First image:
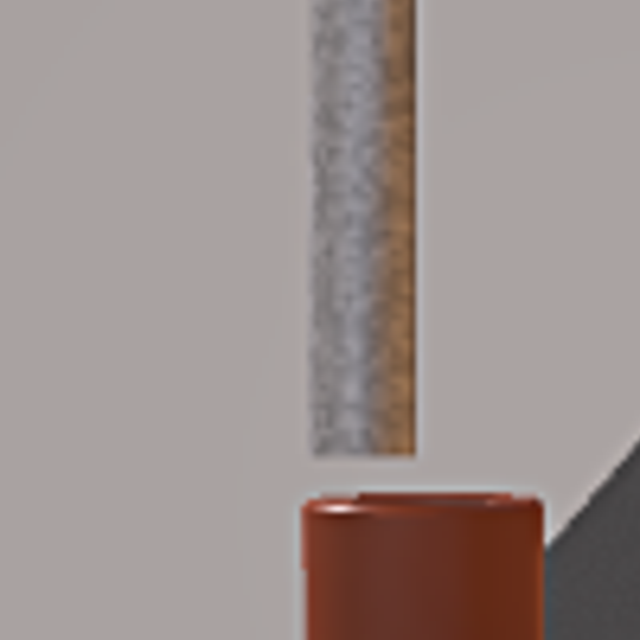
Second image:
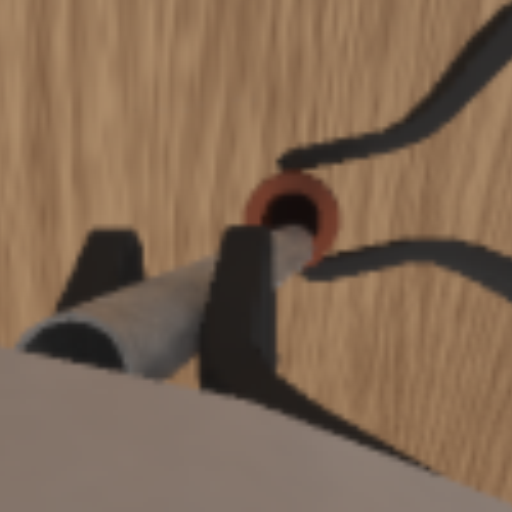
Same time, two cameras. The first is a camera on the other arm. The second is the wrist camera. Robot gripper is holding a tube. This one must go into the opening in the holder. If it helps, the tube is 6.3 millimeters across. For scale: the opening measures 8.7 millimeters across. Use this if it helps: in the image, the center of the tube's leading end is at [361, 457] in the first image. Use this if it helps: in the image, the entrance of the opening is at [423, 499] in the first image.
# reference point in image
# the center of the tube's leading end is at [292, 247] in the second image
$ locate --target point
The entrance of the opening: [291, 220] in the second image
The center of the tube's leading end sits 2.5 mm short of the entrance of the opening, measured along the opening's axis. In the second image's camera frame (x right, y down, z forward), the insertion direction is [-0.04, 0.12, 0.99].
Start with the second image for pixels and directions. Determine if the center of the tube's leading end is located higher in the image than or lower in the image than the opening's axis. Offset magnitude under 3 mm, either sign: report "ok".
Lower

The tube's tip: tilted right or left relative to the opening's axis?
Right

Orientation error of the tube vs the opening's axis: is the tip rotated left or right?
Right

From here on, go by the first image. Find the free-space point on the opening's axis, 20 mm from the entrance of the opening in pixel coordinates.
[420, 162]

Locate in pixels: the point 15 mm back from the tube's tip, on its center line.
[362, 206]

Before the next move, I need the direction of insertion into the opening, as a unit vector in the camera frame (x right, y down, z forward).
[0.00, 1.00, 0.07]

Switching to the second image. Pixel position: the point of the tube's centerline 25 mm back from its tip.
[278, 255]

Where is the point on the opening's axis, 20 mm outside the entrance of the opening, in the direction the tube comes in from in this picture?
[287, 223]

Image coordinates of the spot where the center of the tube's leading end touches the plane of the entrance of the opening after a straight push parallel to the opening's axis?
[292, 246]

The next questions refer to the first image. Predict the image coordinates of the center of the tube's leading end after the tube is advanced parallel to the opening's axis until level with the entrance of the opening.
[362, 498]
